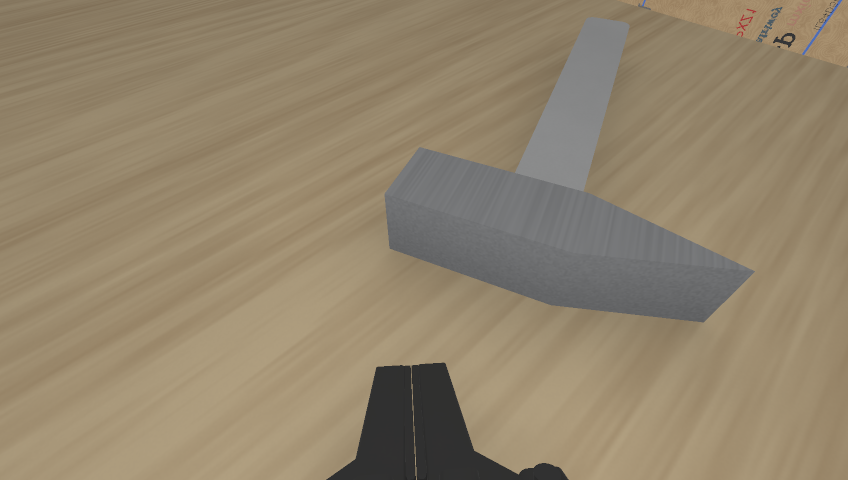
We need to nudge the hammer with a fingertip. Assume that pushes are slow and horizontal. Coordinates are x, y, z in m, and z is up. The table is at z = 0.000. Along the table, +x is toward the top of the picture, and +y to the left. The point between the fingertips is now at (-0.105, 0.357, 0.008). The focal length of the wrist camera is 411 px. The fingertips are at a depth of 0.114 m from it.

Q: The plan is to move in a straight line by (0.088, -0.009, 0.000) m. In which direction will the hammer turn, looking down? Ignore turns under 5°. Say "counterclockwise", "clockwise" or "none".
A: clockwise
